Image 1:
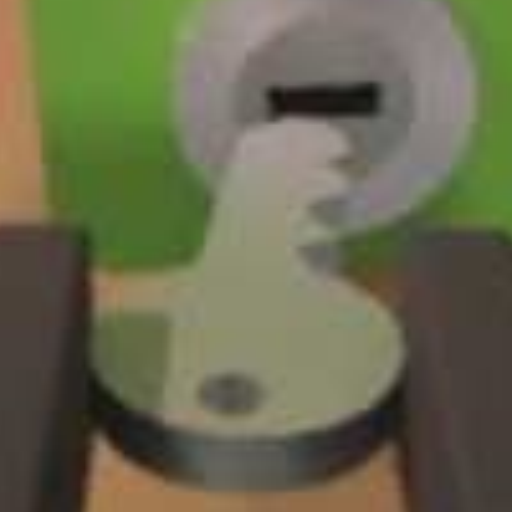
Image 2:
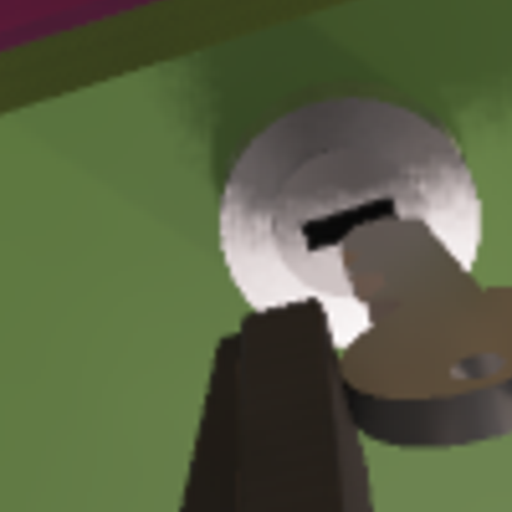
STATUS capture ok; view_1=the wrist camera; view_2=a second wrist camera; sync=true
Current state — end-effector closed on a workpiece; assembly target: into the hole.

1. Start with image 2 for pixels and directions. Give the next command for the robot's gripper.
Tilt the workpiece's rear end 9° left, pivoting on its tip. Twist it 4° counterclockwise, as seen from its rear end. Shift the workpiece 1.8 mm left. Then push it straight in.
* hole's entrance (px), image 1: [324, 101]
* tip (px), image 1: [304, 135]
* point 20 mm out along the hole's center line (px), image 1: [340, 219]
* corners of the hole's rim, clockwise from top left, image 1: [266, 87], [380, 81], [381, 115], [268, 121]
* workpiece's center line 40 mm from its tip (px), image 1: [225, 447]
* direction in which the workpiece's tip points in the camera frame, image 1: [0.17, -0.34, 0.93]
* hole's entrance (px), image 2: [350, 223]
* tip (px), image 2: [372, 236]
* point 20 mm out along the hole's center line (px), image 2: [362, 300]
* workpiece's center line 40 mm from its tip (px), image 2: [492, 402]
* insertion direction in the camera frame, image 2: [0.00, -0.17, 0.99]
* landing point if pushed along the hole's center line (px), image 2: [368, 216]
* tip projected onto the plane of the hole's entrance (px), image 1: [301, 104]
